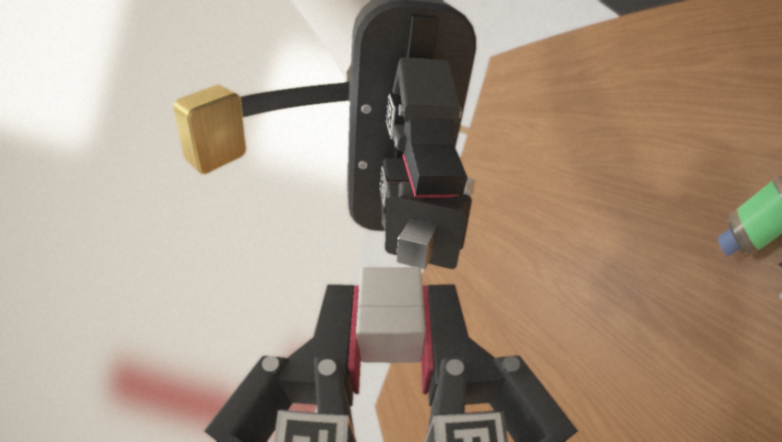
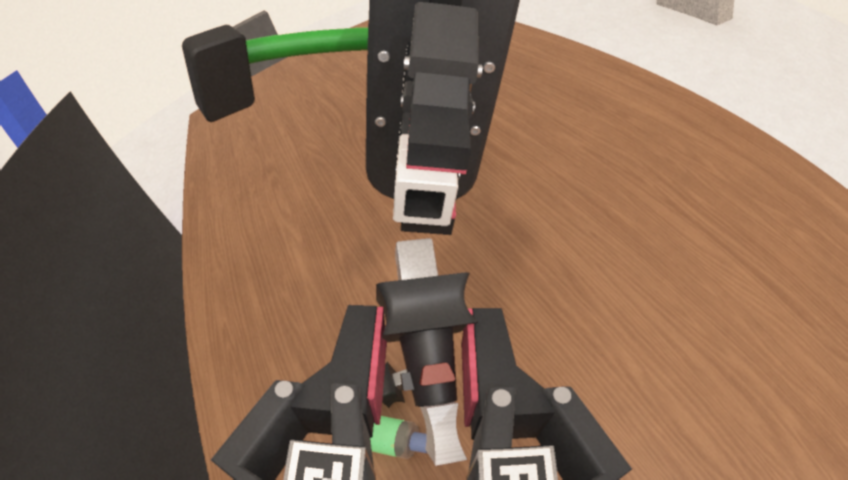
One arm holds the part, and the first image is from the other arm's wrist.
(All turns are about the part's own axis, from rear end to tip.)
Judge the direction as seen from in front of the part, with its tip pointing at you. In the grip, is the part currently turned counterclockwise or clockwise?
Counterclockwise
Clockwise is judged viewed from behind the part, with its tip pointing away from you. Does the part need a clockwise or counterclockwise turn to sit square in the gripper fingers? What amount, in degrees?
Counterclockwise, 6°
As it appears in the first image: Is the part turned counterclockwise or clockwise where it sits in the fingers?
Counterclockwise
